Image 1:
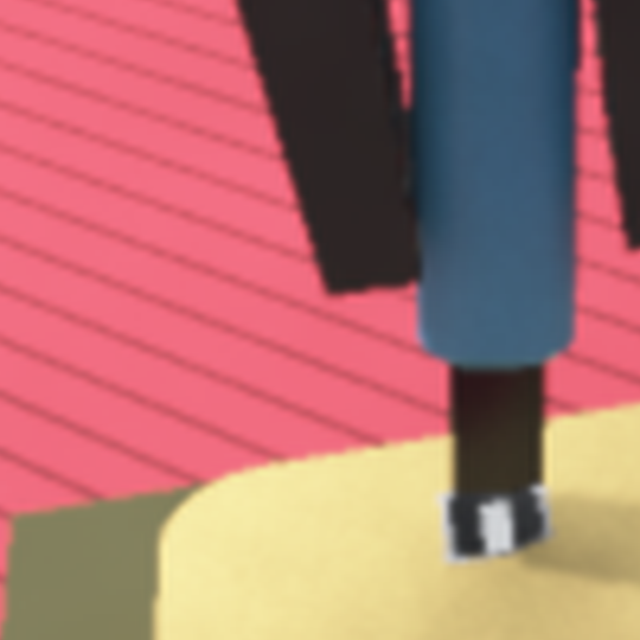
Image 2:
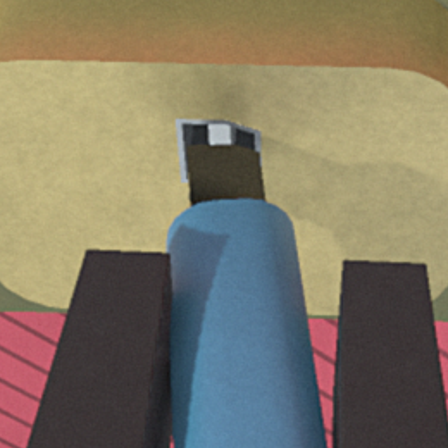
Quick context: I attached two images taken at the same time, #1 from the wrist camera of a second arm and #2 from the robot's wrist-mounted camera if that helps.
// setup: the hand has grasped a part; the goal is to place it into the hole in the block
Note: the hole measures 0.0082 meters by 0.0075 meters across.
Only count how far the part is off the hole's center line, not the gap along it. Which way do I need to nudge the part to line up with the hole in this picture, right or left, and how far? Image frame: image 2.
Left, 0.6 mm

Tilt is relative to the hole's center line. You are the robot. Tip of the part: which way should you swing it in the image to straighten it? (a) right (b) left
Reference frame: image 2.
a

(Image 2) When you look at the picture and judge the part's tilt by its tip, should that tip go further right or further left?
The tip should go further right.

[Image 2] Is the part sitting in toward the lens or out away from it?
in

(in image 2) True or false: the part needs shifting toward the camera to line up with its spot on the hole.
False

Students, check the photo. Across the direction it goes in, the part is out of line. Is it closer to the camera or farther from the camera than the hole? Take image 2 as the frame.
Closer

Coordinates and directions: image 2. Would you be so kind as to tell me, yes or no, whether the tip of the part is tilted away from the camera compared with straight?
Yes

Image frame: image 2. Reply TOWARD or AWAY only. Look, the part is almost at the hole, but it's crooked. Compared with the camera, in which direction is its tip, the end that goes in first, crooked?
AWAY

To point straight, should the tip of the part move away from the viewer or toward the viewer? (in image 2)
toward
